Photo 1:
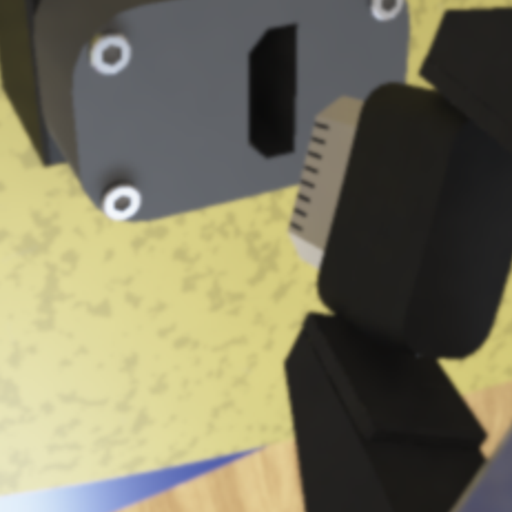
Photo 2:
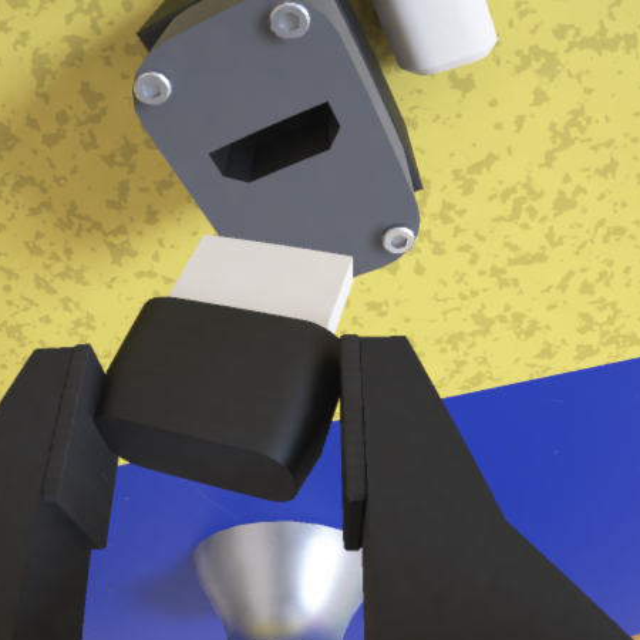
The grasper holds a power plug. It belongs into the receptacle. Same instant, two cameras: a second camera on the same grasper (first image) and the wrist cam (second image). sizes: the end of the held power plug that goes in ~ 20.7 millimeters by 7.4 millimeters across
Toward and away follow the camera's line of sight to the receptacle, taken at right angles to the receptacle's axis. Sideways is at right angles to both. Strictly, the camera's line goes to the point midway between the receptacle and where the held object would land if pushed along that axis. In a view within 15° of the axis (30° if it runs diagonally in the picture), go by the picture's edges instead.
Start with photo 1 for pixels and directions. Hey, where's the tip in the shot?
(326, 178)
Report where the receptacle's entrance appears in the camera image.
(272, 94)
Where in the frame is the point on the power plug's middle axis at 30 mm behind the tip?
(467, 237)
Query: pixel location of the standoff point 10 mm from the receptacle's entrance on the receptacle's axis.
(304, 124)
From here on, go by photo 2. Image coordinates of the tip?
(279, 263)
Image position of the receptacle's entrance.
(277, 147)
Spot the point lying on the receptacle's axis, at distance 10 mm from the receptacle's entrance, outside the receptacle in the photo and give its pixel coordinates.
(274, 175)
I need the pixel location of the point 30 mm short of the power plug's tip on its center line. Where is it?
(195, 450)
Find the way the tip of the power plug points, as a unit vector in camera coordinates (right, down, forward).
[0.28, -0.82, 0.49]
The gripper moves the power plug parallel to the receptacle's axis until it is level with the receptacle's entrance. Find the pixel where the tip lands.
(285, 174)
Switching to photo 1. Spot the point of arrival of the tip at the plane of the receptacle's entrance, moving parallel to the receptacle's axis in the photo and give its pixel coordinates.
(241, 94)
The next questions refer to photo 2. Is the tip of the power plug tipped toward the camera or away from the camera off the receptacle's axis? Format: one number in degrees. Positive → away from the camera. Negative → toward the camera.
-10
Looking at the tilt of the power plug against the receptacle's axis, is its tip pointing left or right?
Right
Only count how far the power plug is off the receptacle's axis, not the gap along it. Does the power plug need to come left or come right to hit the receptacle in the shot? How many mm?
Left, 2 mm
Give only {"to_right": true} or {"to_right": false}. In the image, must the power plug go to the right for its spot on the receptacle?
{"to_right": false}
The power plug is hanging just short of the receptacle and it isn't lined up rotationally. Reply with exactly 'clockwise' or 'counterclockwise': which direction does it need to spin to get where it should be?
counterclockwise
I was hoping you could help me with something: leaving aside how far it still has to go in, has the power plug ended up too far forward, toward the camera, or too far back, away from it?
back
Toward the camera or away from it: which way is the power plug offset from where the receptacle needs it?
Away
